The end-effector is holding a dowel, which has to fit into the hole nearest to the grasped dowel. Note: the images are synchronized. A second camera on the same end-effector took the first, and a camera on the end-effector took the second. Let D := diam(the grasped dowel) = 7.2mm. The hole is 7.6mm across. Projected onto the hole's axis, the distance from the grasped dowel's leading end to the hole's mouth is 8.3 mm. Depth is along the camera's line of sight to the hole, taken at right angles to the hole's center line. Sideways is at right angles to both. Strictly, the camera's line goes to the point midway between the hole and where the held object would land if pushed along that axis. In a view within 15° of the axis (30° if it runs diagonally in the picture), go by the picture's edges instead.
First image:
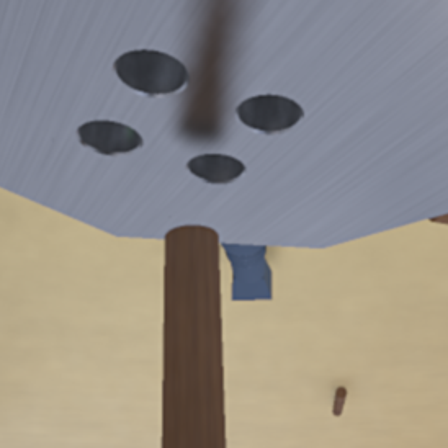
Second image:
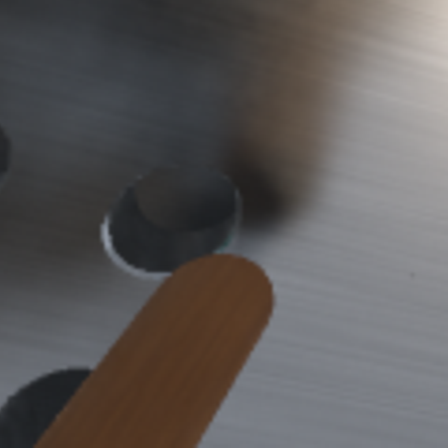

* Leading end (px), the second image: [210, 311]
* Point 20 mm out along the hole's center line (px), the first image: [207, 313]
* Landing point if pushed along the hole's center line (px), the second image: [240, 248]
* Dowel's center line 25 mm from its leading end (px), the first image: [193, 433]
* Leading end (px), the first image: [191, 237]

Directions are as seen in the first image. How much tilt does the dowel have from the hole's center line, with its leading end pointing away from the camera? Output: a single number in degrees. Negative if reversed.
+3.3

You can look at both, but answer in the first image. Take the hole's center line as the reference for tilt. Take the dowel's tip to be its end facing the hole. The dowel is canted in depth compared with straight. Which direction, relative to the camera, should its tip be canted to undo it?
Toward the camera
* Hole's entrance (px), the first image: [216, 169]

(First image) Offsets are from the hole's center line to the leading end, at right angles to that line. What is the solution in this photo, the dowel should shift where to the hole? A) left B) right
B
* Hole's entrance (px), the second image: [173, 220]

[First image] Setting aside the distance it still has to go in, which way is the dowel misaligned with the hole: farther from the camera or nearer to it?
Farther

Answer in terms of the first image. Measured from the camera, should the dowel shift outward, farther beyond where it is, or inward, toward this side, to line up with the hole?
Inward
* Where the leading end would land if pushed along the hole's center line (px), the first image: [196, 182]
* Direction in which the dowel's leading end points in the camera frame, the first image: [-0.08, -0.86, 0.50]

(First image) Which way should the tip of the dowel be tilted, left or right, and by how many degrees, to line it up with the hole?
Right, 4.3 degrees

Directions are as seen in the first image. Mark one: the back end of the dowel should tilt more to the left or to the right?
left
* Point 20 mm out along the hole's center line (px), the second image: [74, 388]
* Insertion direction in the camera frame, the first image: [0.00, -0.89, 0.46]
